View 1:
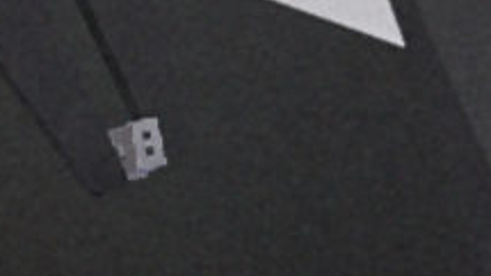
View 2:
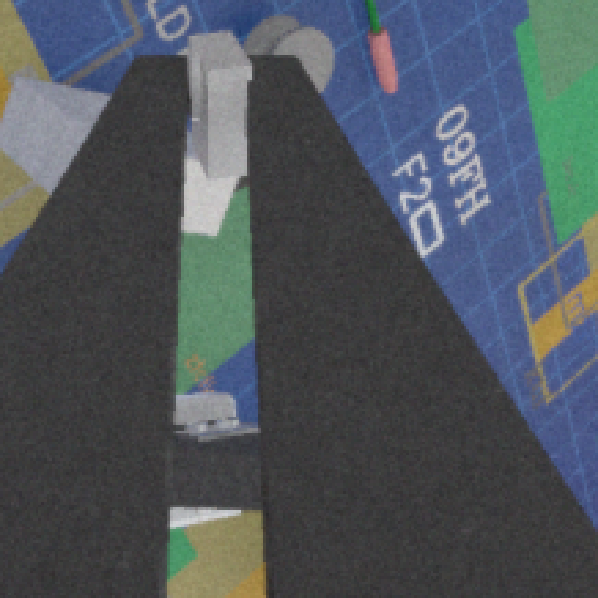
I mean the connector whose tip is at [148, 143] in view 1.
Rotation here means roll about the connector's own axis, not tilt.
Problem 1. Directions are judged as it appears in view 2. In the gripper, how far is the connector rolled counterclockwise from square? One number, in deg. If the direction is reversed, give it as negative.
15
